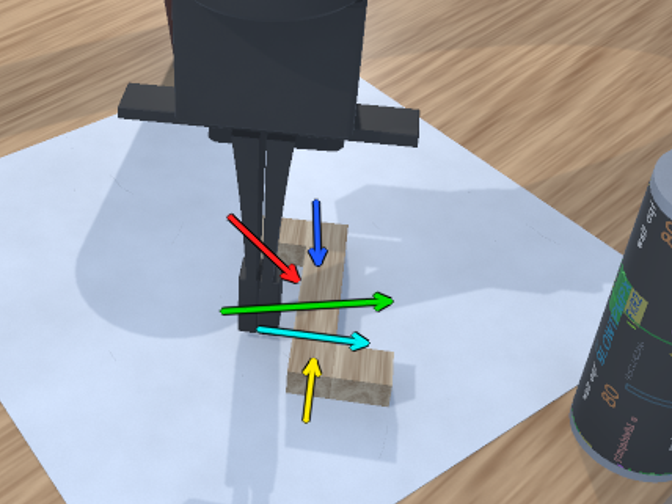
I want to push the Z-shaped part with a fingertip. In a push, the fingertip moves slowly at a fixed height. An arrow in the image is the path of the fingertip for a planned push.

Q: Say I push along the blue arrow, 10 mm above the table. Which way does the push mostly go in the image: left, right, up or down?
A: down

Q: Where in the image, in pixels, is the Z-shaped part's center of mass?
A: [319, 303]

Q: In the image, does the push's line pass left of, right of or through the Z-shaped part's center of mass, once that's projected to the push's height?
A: Through it

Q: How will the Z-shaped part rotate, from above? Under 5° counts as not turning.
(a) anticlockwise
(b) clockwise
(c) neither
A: c
